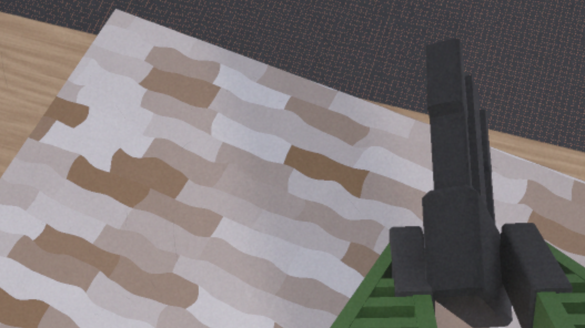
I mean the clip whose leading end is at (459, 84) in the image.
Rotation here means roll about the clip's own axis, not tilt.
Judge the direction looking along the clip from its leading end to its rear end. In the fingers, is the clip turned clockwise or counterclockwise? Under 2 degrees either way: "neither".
Clockwise
